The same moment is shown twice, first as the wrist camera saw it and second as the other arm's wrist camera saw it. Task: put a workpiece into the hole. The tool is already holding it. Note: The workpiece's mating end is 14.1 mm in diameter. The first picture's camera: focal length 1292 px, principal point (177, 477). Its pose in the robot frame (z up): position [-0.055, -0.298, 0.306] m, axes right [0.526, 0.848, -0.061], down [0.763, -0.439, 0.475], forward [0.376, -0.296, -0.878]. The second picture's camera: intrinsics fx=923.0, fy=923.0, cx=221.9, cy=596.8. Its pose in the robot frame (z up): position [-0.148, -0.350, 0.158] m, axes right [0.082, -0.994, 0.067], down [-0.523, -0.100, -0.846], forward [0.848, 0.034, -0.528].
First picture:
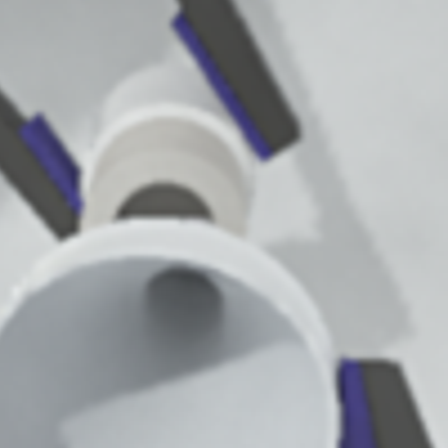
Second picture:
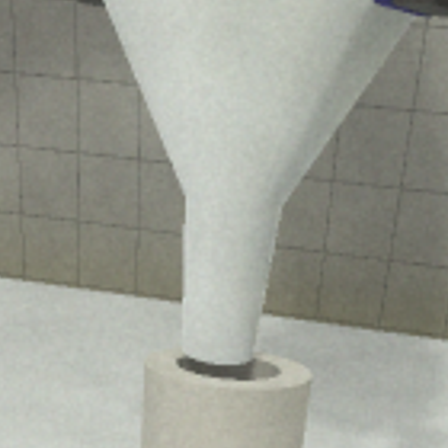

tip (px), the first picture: (195, 254)
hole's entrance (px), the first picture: (164, 231)
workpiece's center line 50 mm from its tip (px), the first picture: (160, 393)
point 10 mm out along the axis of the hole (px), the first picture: (161, 257)
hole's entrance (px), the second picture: (228, 366)
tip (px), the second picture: (217, 352)
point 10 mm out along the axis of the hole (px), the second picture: (234, 298)
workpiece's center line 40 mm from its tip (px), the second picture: (248, 62)
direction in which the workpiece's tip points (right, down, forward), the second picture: [-0.11, 0.84, 0.53]
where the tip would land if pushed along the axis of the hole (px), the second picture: (217, 356)
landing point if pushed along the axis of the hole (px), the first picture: (195, 252)
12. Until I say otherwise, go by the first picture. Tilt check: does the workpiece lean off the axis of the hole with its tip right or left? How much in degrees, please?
right, 4 deg
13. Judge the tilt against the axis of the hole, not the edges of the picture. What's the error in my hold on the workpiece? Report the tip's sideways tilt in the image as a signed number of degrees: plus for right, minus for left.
4°
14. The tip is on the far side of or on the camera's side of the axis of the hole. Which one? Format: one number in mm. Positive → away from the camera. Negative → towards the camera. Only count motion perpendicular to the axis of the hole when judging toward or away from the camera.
3
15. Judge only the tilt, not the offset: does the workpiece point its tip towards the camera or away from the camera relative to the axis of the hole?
away
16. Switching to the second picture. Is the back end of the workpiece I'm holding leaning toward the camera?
Yes.
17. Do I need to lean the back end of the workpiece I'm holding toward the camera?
No.
